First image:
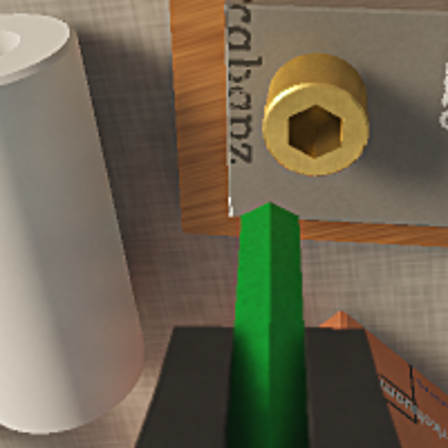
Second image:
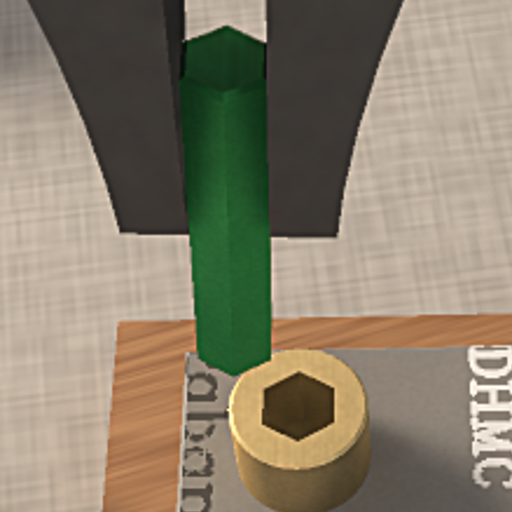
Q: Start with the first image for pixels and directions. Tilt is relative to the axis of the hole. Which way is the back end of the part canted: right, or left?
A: It's canted right.
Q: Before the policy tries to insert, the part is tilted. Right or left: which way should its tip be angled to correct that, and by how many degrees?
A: Right, 4 degrees
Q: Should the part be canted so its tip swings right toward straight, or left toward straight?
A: Right
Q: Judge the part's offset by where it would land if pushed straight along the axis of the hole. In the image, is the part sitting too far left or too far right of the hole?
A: Left
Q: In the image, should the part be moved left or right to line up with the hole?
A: Right
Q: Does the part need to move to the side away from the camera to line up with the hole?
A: No
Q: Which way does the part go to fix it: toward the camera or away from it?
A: Toward the camera, 4 mm.
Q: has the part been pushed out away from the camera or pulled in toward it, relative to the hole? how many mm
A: pushed out away from the camera, 4 mm
